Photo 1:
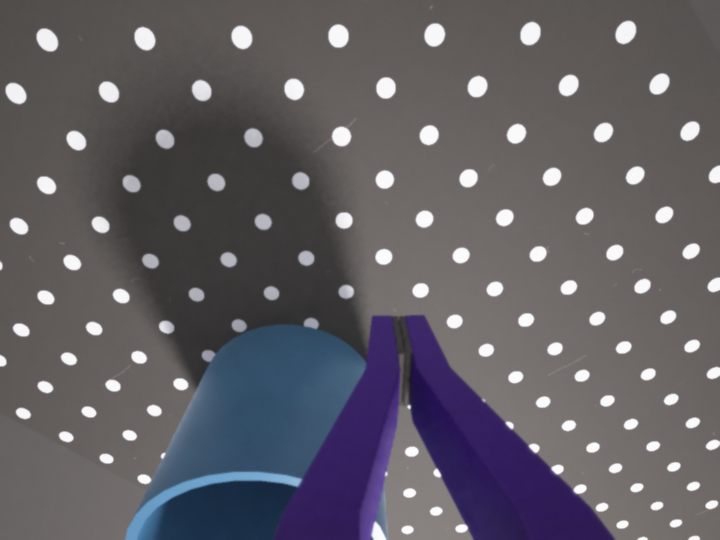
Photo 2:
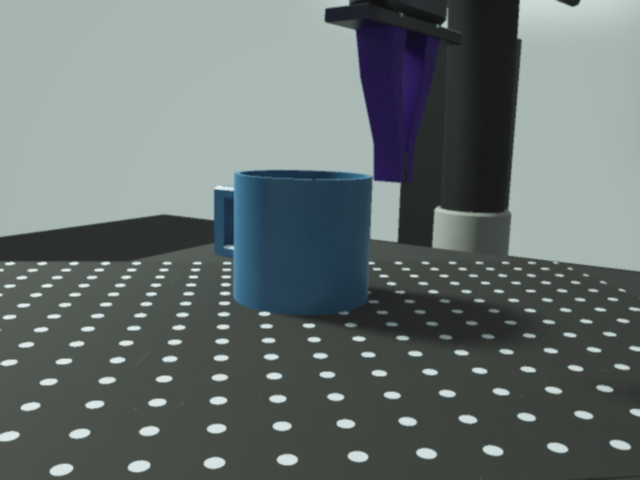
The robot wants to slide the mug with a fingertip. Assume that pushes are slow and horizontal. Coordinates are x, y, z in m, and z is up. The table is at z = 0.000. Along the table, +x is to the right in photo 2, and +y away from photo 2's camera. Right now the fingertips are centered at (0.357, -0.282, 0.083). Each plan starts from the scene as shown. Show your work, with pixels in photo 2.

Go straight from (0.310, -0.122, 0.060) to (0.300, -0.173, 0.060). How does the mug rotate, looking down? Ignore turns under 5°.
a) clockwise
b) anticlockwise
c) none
Center of mass: (294, 245)
Path: (304, 194) to (286, 201)
Looking along the push, its line passes 0.010 m right of the center of mass.
Pushing on the right turns it counterclockwise.
Answer: b

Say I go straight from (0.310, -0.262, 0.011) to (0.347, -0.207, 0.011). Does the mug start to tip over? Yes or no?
Center of mass: (294, 245)
Path: (295, 308) to (356, 286)
The push is 0.011 m up, and the edge of the base is 0.041 m past the center of mass.
Tipping takes table friction over about 3.7, and most tables have less.
Answer: No

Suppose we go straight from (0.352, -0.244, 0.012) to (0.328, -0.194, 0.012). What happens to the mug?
Center of mass: (294, 245)
Path: (370, 300) to (326, 278)
Looking along the push, its line passes 0.017 m right of the center of mass.
Pushing on the right turns it counterclockwise.
Answer: It slides, and turns counterclockwise by about 20° (seen from above).

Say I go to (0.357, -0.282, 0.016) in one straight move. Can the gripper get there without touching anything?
Path of the gripper's tip: (392, 181) to (386, 313)
Height above the table: 0.083 m to 0.016 m
Nothing is in the way.
Answer: Yes
